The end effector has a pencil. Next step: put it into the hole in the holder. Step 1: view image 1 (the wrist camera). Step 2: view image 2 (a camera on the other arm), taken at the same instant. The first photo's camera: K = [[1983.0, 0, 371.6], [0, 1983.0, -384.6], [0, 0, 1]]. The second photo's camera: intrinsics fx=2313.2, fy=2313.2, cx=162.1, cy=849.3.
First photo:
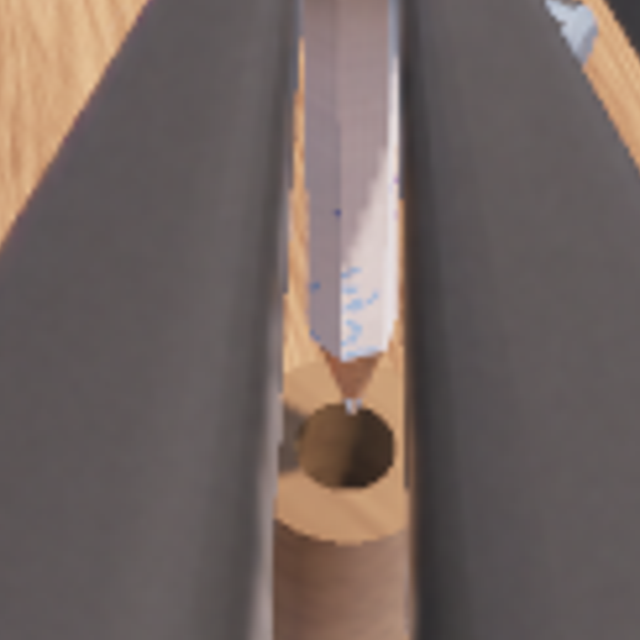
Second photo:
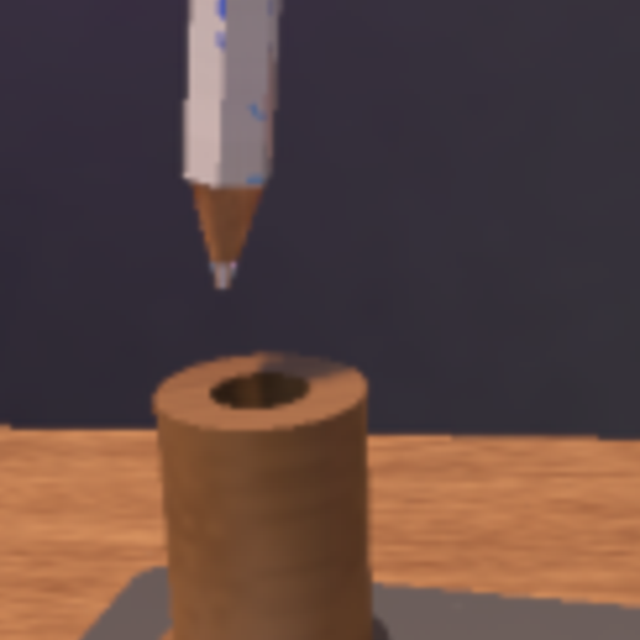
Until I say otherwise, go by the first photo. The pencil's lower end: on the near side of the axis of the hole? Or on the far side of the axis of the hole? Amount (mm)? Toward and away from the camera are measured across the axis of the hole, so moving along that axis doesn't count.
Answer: near side, 3.7 mm
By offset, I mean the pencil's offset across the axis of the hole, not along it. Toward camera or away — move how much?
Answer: 3.7 mm away from the camera.
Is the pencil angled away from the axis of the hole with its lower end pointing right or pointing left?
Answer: right
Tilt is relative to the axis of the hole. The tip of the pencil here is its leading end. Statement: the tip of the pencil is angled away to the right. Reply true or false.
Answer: true
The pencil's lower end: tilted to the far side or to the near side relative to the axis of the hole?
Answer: near side
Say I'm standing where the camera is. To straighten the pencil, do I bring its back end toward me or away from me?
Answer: Toward
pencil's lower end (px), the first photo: (353, 409)
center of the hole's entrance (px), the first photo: (345, 446)
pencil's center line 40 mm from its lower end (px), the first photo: (351, 112)
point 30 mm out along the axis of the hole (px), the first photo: (358, 259)
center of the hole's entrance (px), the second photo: (260, 390)
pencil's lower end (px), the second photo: (222, 287)
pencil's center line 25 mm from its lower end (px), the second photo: (233, 46)
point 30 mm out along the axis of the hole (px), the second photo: (245, 111)
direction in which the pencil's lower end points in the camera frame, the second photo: [-0.03, 0.85, 0.52]
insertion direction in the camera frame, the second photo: [0.07, 0.85, 0.52]
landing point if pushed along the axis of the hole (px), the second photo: (228, 387)
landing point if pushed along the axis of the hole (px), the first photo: (348, 476)
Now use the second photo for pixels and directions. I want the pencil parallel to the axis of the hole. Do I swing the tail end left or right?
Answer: left
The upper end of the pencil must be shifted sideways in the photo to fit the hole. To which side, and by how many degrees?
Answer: Left, 6°
